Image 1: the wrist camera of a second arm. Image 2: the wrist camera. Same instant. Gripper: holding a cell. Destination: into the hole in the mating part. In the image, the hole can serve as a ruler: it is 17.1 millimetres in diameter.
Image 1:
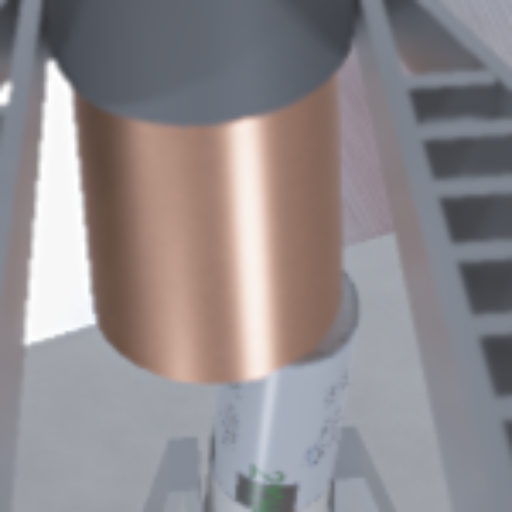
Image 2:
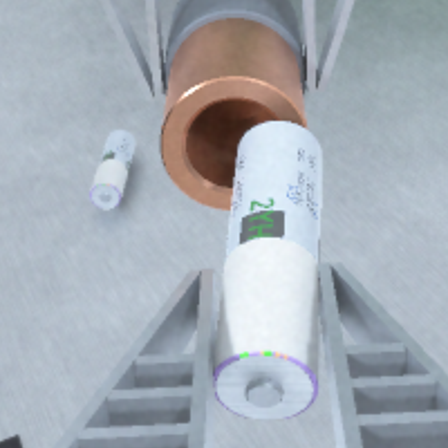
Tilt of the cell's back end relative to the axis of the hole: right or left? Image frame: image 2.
Left
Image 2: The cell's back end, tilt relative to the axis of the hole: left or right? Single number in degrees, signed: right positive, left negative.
-4.9
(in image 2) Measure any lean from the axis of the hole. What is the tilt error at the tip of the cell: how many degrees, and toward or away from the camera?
12.2° toward the camera
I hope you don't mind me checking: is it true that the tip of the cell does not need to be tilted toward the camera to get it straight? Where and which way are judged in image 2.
Yes
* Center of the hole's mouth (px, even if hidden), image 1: x=216, y=286
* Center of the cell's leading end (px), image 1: x=292, y=300
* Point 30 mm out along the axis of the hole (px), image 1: x=229, y=497
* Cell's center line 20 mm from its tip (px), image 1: x=277, y=409
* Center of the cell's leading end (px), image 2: x=279, y=153
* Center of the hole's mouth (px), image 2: x=234, y=146
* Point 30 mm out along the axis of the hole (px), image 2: x=234, y=235
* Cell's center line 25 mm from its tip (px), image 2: x=272, y=255
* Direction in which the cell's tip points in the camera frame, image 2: [0.06, -0.59, 0.80]
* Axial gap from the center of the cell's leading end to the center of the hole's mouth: 3 mm
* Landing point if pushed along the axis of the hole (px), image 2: x=278, y=145
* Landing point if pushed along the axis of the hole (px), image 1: x=291, y=279
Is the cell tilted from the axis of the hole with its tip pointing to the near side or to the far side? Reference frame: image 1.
Near side
